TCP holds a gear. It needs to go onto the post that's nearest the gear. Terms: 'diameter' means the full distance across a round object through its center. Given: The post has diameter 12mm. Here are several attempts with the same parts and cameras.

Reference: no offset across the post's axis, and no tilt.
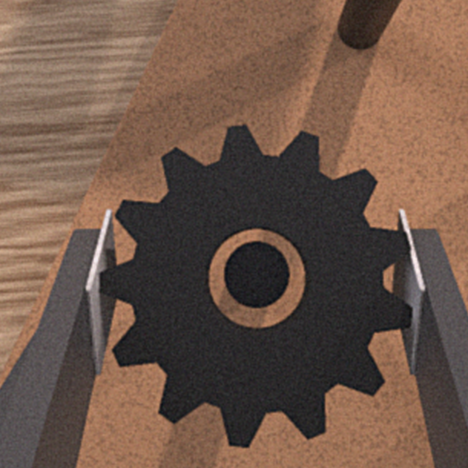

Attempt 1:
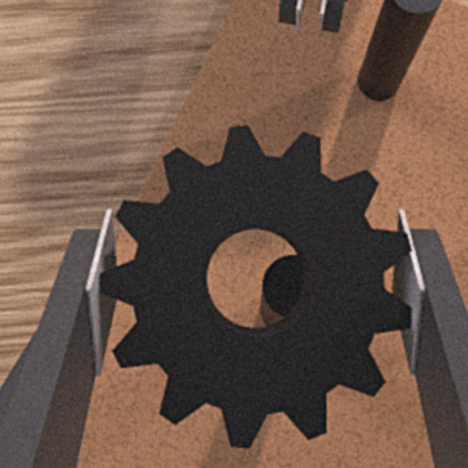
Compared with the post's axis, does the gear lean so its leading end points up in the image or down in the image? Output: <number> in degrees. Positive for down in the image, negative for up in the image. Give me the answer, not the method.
-8.1

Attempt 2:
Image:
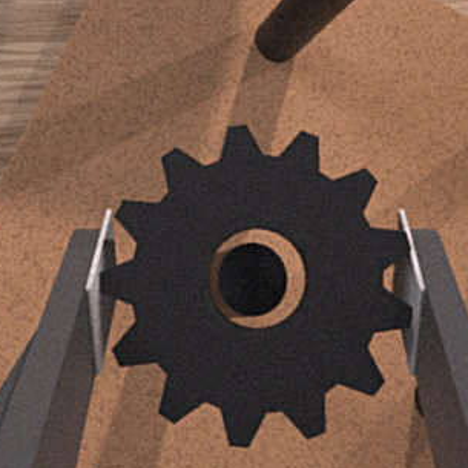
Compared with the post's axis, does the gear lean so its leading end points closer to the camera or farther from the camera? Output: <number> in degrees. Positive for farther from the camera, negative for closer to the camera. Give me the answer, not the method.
16.9

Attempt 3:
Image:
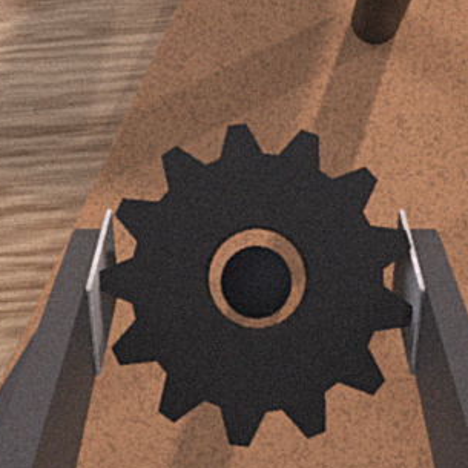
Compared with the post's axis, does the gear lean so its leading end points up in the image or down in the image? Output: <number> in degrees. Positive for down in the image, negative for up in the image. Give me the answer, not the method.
0.1

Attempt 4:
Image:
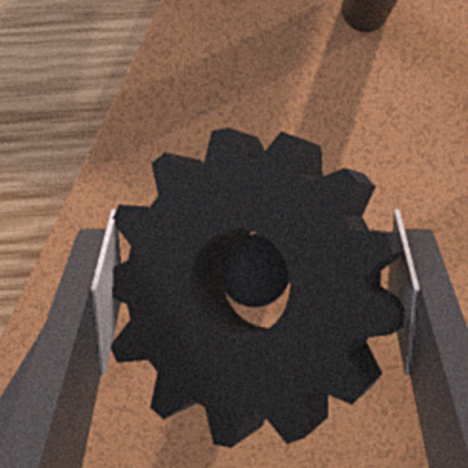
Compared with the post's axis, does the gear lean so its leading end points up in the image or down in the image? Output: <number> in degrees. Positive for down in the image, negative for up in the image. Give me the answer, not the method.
-1.5

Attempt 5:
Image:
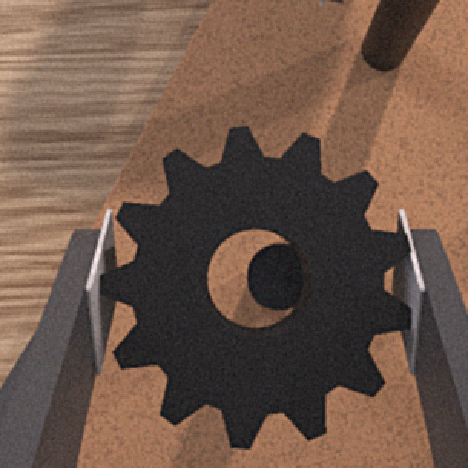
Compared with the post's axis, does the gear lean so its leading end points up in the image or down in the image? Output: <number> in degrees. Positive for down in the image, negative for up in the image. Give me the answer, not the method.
-4.6

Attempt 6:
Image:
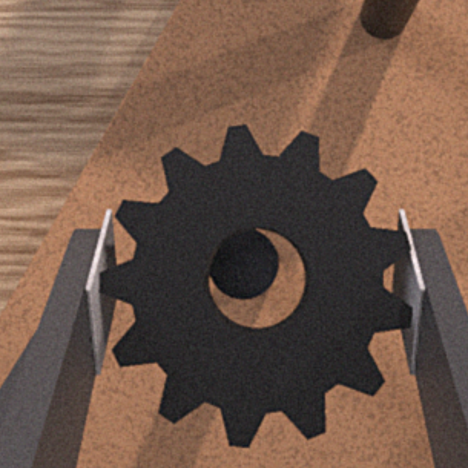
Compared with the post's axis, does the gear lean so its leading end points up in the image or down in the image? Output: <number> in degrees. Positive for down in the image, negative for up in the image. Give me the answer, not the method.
-0.1

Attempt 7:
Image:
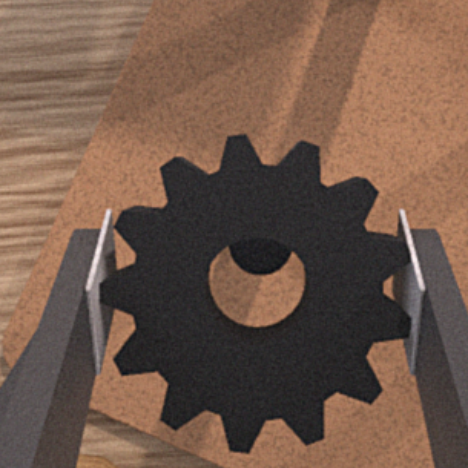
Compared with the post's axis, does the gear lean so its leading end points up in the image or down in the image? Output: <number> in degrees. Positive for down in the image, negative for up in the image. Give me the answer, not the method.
0.9
